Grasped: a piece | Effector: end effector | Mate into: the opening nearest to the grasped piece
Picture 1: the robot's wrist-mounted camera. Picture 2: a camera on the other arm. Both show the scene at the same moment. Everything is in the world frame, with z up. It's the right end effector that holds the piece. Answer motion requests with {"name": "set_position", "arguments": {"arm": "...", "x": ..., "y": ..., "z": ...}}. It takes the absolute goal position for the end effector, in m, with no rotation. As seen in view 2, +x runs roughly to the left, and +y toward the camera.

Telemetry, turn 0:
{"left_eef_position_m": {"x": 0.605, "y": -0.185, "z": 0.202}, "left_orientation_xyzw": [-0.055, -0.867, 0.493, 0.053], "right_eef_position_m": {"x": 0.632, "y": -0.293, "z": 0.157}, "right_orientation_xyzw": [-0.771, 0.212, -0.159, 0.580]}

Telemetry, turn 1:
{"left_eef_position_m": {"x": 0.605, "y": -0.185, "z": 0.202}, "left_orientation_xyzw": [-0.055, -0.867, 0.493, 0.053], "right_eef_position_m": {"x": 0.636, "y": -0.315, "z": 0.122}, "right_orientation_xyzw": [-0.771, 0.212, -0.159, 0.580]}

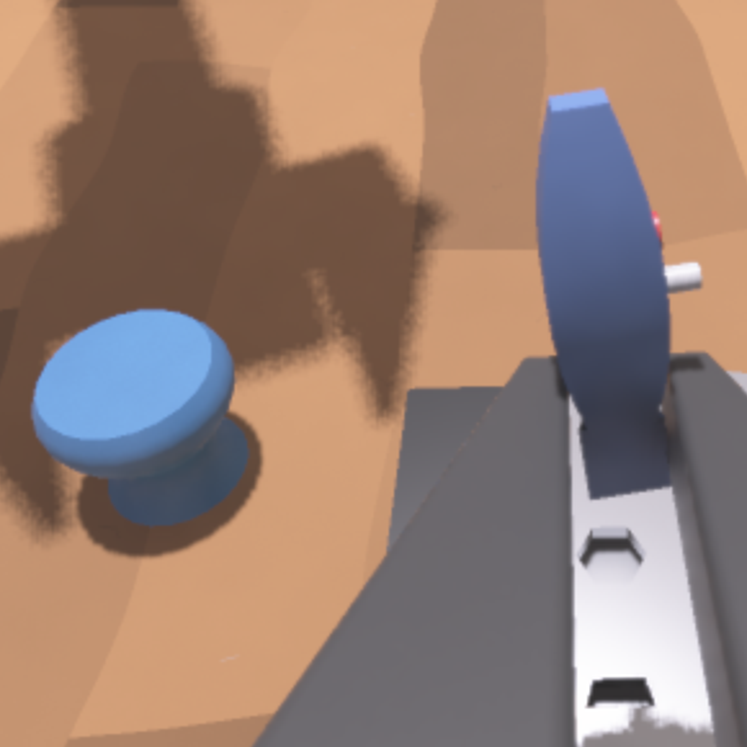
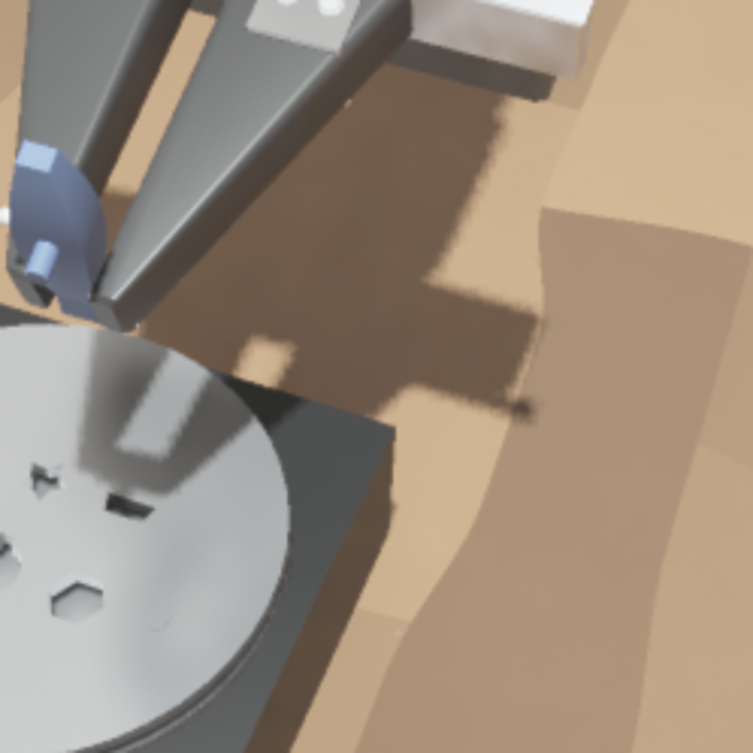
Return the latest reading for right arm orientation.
[-0.771, 0.212, -0.159, 0.580]
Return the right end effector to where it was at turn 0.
{"name": "set_position", "arguments": {"arm": "right", "x": 0.632, "y": -0.293, "z": 0.157}}
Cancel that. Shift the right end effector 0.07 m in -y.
{"name": "set_position", "arguments": {"arm": "right", "x": 0.636, "y": -0.385, "z": 0.122}}
